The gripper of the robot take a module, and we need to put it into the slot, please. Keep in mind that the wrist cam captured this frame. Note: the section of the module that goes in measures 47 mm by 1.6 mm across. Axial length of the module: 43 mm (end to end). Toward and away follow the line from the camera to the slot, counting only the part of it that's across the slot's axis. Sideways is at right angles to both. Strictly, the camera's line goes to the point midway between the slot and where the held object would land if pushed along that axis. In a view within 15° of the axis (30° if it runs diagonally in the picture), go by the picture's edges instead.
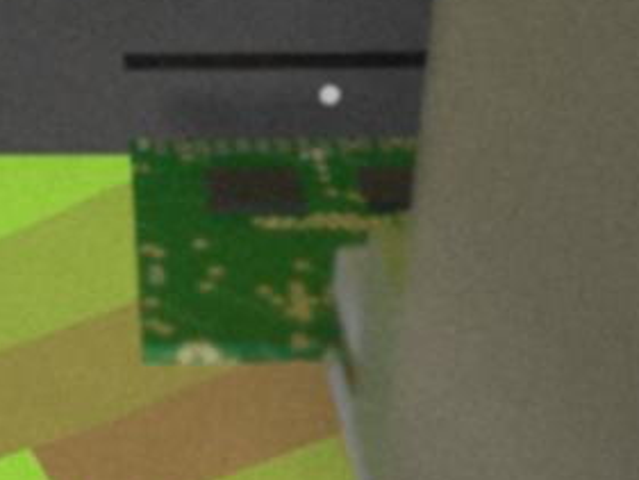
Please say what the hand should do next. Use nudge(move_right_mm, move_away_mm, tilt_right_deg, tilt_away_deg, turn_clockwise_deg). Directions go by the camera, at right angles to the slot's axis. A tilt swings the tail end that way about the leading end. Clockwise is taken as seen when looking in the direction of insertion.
nudge(0.0, 0.0, 0, 0, 0)
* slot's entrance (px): (331, 60)
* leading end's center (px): (366, 144)
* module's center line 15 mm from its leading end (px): (392, 204)
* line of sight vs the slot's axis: 20°
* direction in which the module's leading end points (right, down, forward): [0.00, -0.51, 0.86]
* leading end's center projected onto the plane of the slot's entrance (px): (331, 60)
